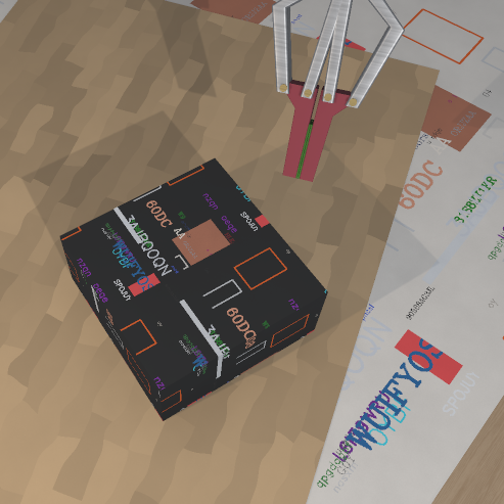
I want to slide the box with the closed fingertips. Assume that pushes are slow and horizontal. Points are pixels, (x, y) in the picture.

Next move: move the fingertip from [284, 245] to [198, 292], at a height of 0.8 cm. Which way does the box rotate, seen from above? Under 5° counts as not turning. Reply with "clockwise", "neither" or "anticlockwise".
neither
